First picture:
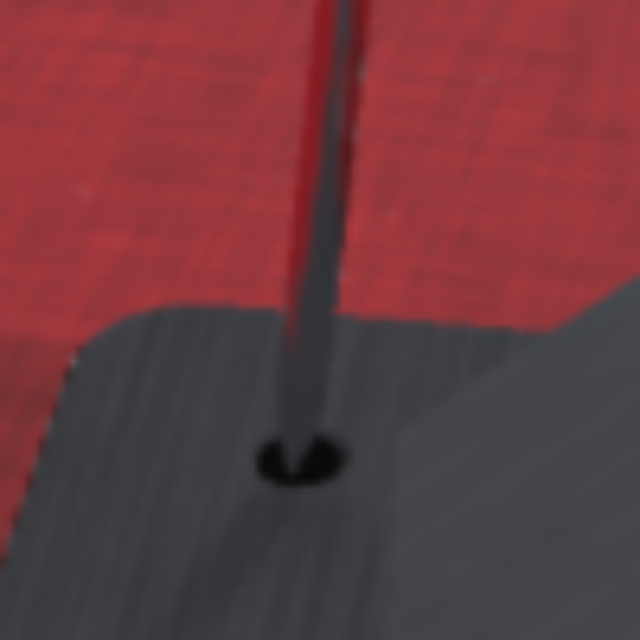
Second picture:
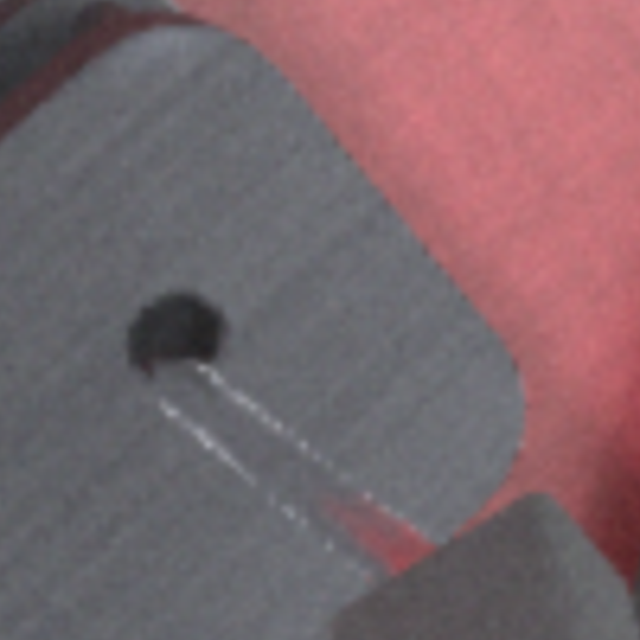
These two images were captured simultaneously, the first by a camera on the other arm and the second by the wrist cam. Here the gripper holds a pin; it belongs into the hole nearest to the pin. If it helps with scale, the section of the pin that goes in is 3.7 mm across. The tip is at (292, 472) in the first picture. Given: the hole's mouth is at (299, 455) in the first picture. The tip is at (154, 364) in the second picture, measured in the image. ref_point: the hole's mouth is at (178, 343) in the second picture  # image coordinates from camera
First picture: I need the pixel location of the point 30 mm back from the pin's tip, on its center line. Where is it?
(331, 113)
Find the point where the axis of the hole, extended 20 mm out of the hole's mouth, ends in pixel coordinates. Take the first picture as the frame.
(295, 228)
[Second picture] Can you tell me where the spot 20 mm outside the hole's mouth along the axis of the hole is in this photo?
(264, 430)
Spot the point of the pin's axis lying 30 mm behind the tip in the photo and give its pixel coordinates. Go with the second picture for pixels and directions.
(343, 515)
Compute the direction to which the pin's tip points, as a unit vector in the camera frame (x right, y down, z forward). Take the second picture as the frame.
[-0.44, -0.20, 0.88]
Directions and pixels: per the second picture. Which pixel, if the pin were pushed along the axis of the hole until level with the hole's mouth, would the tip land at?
(153, 363)
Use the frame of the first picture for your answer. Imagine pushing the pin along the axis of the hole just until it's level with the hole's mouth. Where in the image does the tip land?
(292, 474)
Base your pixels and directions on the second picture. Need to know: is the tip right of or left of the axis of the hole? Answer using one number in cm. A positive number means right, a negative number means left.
-0.2
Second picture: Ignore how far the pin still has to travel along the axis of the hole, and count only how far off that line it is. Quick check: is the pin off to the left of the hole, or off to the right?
It's off to the left.
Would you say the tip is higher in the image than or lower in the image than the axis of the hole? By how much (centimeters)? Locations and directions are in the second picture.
Lower, 0.1 cm
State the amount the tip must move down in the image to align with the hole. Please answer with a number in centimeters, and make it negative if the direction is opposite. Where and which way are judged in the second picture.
-0.1
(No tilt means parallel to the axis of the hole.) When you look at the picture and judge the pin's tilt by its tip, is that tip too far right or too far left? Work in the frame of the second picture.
The tip is too far left.
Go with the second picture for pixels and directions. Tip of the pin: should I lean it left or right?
Right.
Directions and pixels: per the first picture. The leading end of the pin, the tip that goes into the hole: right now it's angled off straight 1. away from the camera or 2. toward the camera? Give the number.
2
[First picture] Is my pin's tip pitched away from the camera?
No.
